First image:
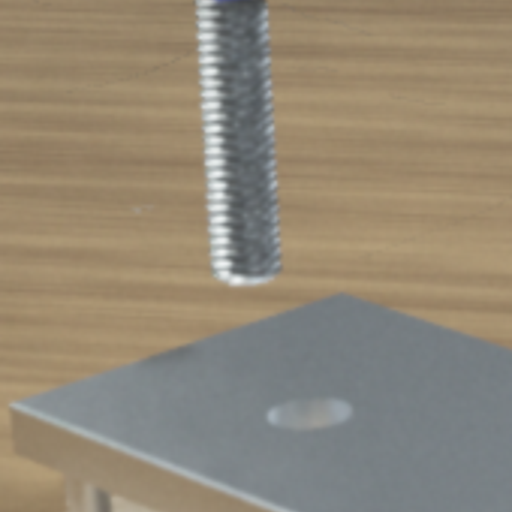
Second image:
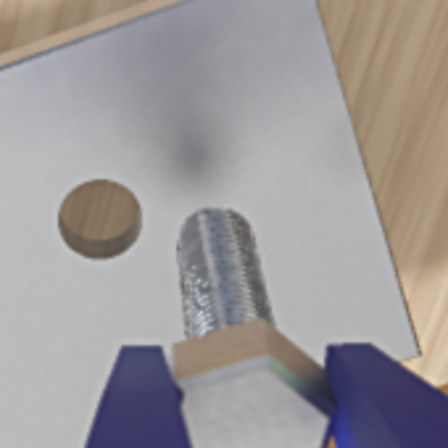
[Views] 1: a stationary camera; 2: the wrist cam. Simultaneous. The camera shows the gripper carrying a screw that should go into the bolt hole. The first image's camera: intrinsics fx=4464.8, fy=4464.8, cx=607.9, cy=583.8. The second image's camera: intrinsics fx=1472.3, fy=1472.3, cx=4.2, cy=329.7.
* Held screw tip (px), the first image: (246, 273)
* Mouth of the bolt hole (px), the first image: (310, 413)
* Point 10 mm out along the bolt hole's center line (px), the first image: (302, 326)
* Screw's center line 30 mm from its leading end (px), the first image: (231, 8)
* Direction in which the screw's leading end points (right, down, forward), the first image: [0.02, 0.91, 0.41]
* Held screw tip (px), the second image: (215, 241)
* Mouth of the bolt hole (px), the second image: (100, 220)
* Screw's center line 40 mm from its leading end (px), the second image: (246, 439)
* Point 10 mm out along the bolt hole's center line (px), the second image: (102, 252)
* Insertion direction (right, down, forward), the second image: [0.04, -0.41, 0.91]
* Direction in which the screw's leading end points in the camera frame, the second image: [0.07, -0.43, 0.90]
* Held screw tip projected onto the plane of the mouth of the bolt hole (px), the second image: (204, 198)
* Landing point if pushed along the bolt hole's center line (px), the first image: (256, 385)
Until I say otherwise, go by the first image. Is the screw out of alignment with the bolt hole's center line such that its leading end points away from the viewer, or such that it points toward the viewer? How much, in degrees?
Away, 1°
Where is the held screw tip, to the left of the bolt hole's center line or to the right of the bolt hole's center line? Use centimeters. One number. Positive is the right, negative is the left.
-0.6
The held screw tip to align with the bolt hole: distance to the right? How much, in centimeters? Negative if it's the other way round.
0.6
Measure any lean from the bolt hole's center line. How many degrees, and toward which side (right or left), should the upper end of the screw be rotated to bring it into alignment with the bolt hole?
2° to the left
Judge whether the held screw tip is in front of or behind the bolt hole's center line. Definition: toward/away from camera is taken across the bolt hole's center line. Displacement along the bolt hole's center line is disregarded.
Behind
